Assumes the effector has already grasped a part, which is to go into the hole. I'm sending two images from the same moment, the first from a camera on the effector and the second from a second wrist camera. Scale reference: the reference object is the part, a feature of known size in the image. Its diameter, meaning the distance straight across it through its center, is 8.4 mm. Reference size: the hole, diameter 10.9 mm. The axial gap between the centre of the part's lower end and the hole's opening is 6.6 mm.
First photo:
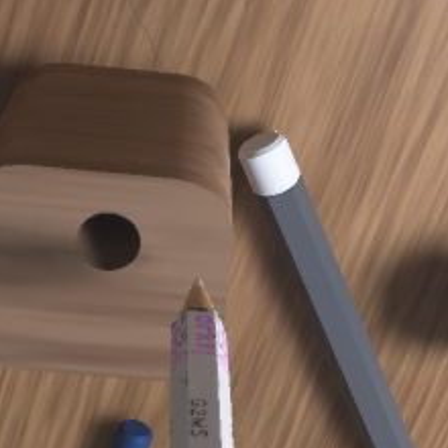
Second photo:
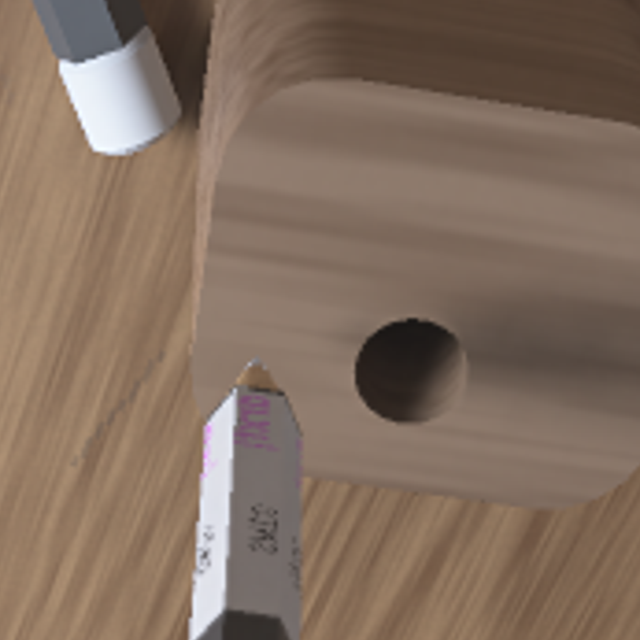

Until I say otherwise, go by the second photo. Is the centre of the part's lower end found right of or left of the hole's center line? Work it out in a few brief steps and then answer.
Leading end at (256, 361), hole at (411, 372)
Gap along the axis ≈ 6.6 mm
Pushed straight in, it lands at (256, 328)
Its miss has a component of 151.6 px left
Scale that way ≈ 10.6 px/mm
Offset = 151.6 / 10.6 = 14.3 mm
Answer: left
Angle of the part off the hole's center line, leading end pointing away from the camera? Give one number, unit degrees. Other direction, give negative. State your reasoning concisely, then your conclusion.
If it were straight, the part would be seen about 27° from end-on
It's seen about 24° from end-on
Its rear end leans 27 - 24 = 3° closer to the camera, so its leading end points farther from the camera
Answer: +3
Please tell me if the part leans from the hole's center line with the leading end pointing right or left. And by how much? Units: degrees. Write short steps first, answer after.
Leading end at (256, 361)
30 mm back along its center line: (250, 513)
If it were straight, that would be at (258, 531)
The difference has a component of 6.2 px left
At about 12.18 px/mm, that's 6.2 / 12.18 = 0.5 mm
Its rear end leans asin(0.5 / 30) = 1° that way, so its leading end points right
Answer: right, 1°
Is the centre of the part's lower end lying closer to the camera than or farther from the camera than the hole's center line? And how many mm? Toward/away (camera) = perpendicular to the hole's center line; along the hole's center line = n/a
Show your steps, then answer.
The second photo: leading end at (256, 361), hole at (411, 372)
The first photo: leading end at (197, 279), hole at (108, 241)
Let g be the gap along the axis, d the offset away from the second photo's camera, and s the offset to the right in the second photo
s ≈ -14.3 mm
In the second photo it looks -2.7 mm out along the axis: 0.46 g + 0.89 d + 0.06 s = -2.7
In the first photo it looks 3.6 mm out along the axis: 0.46 g - 0.85 d + 0.28 s = 3.6
Solving: g = 6.5 mm, d = -5.4 mm
Answer: closer, 5.4 mm
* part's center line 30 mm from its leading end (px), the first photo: (200, 395)
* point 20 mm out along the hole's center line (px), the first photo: (97, 302)
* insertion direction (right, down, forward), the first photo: [-0.01, -0.36, 0.93]
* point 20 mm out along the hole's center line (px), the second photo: (423, 478)
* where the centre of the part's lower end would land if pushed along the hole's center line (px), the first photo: (197, 261)
